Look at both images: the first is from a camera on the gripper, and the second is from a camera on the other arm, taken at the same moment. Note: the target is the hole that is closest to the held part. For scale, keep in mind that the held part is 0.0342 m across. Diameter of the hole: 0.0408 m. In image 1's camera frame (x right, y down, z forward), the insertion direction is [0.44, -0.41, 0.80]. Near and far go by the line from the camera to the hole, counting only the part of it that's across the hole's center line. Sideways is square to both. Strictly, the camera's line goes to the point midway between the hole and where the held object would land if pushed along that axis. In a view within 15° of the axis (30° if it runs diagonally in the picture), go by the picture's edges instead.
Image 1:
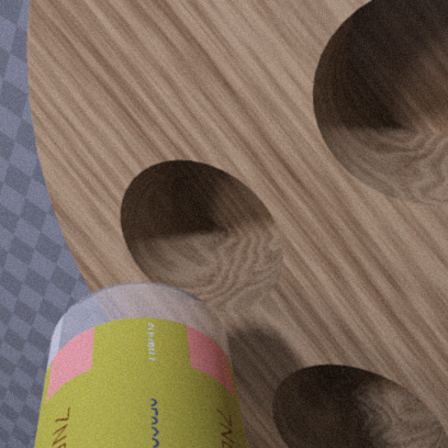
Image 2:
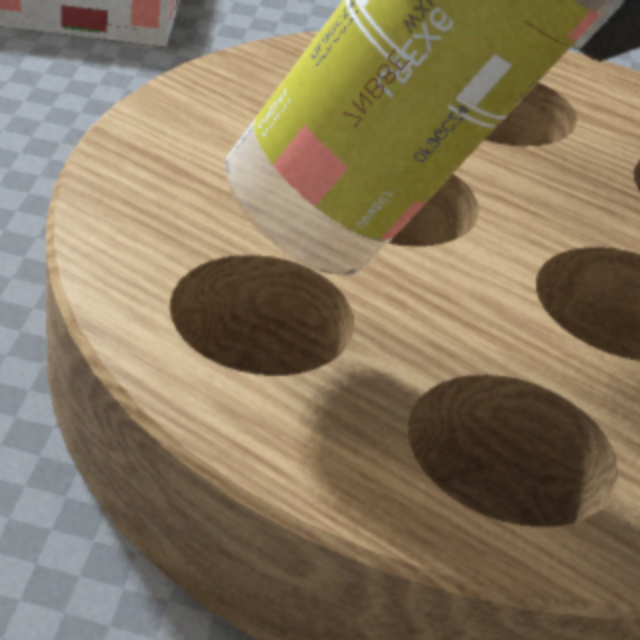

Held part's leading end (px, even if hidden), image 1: (139, 343)
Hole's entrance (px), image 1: (196, 239)
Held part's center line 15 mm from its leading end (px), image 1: (140, 407)
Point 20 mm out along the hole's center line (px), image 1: (158, 291)
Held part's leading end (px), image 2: (291, 217)
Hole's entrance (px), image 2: (261, 311)
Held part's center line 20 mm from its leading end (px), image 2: (359, 136)
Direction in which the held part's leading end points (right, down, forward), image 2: [-0.51, 0.59, 0.63]
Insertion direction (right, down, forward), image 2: [-0.04, 0.65, 0.76]
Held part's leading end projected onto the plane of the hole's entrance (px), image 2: (268, 330)
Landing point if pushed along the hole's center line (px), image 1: (196, 261)
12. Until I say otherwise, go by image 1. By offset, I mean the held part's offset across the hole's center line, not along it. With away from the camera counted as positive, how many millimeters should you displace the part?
-5.5 mm
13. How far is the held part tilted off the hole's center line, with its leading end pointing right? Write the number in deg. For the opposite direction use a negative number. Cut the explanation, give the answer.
-26
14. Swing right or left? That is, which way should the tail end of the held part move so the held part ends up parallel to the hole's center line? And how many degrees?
26 degrees left
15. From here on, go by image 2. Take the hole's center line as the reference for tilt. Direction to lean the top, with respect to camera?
Toward the camera.
